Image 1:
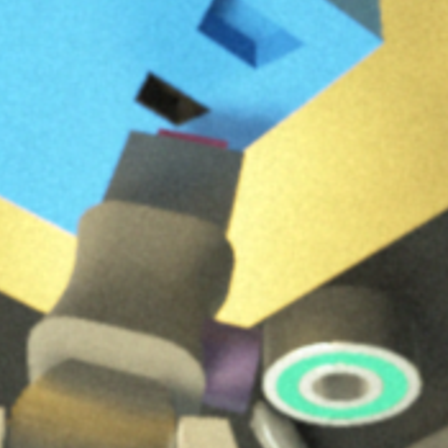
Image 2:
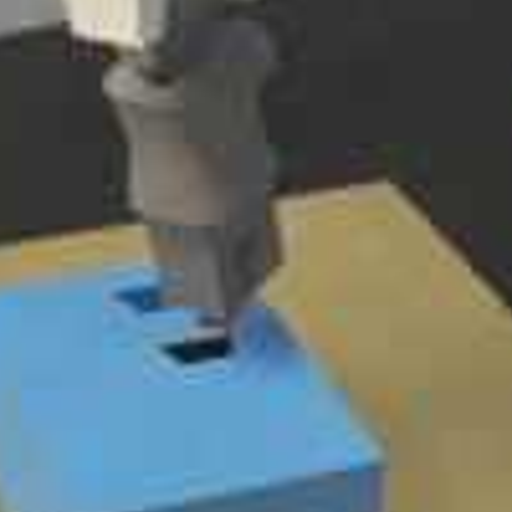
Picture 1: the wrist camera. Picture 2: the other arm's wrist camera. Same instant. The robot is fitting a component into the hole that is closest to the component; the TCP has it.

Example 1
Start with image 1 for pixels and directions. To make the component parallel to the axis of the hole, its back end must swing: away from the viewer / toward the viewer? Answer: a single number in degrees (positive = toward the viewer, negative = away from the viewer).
-7

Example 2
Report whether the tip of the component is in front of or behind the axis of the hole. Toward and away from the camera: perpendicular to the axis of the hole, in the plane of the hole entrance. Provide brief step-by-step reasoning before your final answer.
Image 1: tip at [191, 146], hole at [168, 102]
Image 2: tip at [231, 312], hole at [201, 350]
Let g be the gap along the axis, d the offset away from image 1's camera, and s the offset to the right in image 1
s ≈ 3.4 mm
In image 1 it looks 5.2 mm out along the axis: 0.68 g + 0.73 d - 0.01 s = 5.2
In image 2 it looks 5.0 mm out along the axis: 0.83 g - 0.3 d + 0.46 s = 5.0
Solving: g = 5.0 mm, d = 2.5 mm
So: behind

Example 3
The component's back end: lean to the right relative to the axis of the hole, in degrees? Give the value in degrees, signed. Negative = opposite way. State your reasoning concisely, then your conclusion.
Tip at [191, 146]
30 mm back along its center line: [132, 322]
If it were straight, that would be at [178, 349]
The difference has a component of 47.0 px to the left
At about 9.46 px/mm, that's 47.0 / 9.46 = 5.0 mm
Its back end leans asin(5.0 / 30) = 10° that way, so its tip points to the right
So: -10

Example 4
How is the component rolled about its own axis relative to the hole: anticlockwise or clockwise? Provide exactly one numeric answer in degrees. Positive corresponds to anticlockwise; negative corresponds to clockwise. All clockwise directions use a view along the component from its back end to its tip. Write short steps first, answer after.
Across its tip, its midline runs from [158, 140] to [225, 153]
Matched to the hole, that would run from [166, 126] to [216, 167]
So it's rolled about 34° anticlockwise
So: 34
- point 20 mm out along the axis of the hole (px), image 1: [157, 224]
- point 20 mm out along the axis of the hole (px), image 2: [204, 219]
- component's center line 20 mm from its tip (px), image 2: [205, 187]
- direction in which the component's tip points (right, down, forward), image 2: [0.20, 0.79, 0.58]
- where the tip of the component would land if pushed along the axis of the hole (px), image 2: [230, 344]
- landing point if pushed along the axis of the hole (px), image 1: [193, 118]
